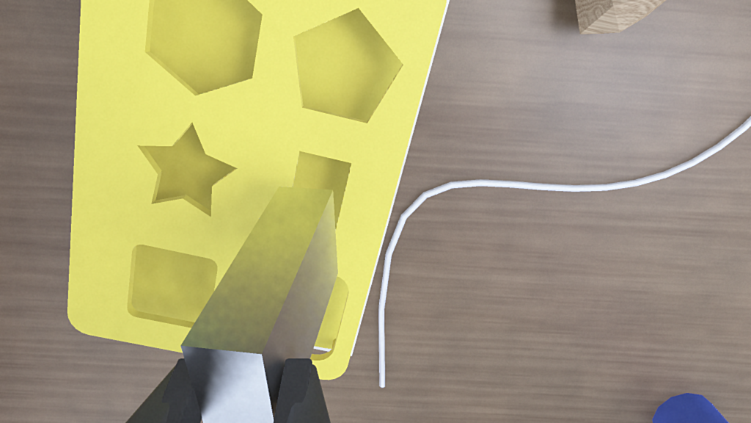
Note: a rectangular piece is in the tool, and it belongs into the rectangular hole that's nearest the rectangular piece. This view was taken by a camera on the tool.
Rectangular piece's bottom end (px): [309, 231]
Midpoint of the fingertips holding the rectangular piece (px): [247, 374]
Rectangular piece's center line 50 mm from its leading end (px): [270, 318]
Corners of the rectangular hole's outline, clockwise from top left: [299, 150], [351, 163], [331, 248], [282, 237]
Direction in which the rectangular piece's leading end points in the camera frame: [0.15, -0.53, 0.83]
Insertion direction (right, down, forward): [-0.01, -0.36, 0.93]
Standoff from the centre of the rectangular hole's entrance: 0.0265 m
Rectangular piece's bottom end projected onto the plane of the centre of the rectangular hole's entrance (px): [315, 209]
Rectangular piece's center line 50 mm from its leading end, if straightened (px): [294, 293]

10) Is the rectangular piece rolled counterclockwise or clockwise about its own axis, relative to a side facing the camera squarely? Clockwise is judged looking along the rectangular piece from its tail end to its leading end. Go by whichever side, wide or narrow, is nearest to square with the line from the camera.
Counterclockwise

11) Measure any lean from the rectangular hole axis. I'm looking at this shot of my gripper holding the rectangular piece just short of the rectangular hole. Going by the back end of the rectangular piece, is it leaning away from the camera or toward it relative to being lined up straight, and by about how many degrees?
Away from the camera, 14°

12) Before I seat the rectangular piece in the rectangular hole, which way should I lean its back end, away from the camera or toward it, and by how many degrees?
Toward the camera, by 14 degrees.

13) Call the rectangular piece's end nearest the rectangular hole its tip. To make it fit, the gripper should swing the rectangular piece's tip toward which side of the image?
Left

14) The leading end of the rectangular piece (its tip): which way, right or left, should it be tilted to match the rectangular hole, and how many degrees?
Left, 6°

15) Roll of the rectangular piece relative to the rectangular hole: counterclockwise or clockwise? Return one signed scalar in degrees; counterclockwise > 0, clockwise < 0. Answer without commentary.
14

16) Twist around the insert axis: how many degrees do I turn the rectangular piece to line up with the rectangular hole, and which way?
14°, clockwise

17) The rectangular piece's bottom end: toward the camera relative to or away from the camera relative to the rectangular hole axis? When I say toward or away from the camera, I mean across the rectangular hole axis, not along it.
Away

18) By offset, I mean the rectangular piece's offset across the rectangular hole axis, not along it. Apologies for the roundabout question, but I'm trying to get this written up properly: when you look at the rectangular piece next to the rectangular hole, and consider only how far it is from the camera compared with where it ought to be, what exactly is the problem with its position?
It's too far from the camera
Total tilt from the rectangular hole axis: 15°
